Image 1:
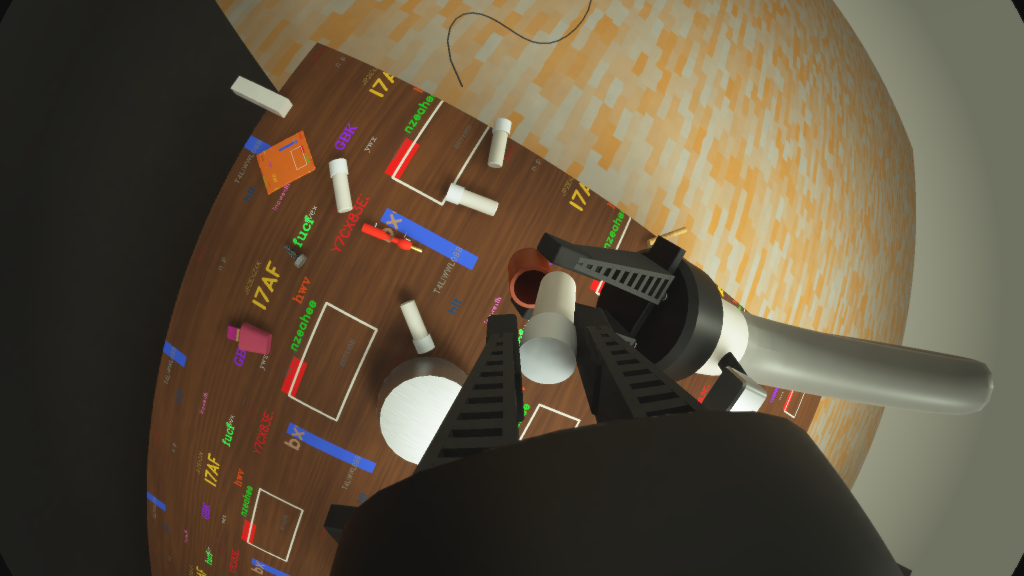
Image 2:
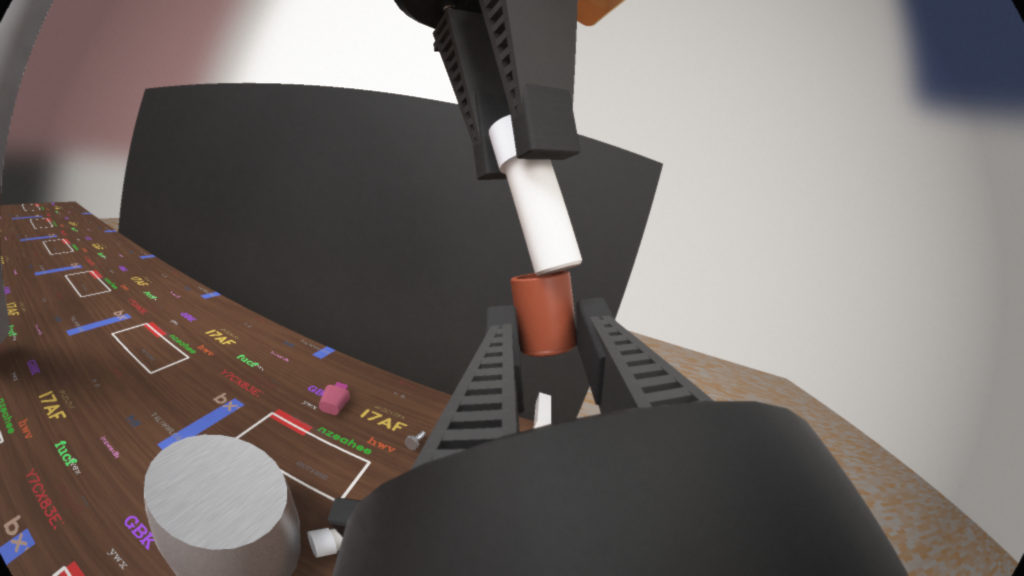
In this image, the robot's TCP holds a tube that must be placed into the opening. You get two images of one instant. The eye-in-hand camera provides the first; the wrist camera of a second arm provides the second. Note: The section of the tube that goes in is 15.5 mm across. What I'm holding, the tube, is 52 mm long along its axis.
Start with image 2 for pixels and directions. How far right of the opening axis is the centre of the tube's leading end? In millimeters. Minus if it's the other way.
6.6

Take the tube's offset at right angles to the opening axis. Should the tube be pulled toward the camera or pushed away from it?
pushed

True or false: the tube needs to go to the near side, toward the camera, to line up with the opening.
False

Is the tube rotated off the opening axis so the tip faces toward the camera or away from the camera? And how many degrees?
Toward, 9 deg

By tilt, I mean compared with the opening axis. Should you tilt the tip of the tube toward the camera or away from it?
away

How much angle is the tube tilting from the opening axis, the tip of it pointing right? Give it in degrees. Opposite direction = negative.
9

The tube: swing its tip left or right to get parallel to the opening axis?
Left
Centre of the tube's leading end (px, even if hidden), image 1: x=558, y=286
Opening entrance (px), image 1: x=532, y=287
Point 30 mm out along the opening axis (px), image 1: x=539, y=321
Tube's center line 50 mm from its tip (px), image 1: x=546, y=358
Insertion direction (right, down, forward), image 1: [-0.03, -0.41, 0.91]
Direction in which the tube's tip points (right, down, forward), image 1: [0.18, -0.45, 0.88]
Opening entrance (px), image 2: x=539, y=274
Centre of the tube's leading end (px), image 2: x=559, y=269
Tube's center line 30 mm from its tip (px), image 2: x=533, y=182
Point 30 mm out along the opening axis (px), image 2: x=528, y=188
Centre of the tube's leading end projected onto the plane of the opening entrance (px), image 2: x=560, y=275
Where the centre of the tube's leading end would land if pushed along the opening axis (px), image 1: x=557, y=285
